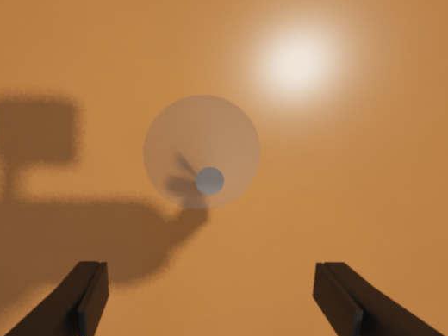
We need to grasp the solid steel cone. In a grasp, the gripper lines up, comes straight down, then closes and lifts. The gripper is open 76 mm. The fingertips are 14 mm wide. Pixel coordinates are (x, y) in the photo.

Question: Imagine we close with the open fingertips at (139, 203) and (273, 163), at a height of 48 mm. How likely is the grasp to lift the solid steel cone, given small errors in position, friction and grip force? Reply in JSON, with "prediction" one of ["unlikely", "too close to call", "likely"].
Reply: {"prediction": "too close to call"}
